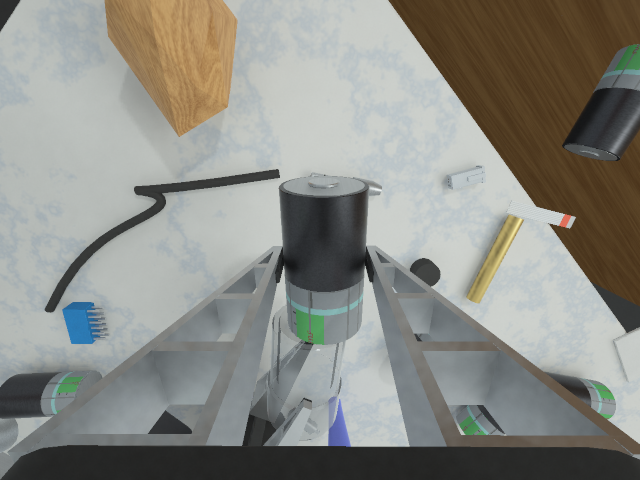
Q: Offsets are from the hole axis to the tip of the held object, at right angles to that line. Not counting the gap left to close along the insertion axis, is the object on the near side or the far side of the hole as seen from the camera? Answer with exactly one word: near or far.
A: near
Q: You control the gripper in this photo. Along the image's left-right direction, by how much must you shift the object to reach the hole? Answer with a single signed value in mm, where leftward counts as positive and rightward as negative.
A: +7 mm
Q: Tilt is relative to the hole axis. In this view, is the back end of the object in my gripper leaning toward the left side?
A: Yes
